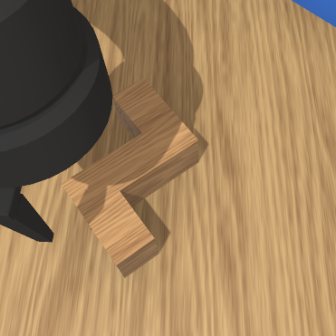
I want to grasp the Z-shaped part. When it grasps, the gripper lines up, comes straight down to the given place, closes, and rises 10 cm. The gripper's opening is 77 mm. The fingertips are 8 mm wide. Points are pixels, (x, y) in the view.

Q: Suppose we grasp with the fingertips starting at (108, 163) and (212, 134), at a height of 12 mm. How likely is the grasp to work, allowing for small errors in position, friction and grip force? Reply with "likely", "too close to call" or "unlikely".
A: likely
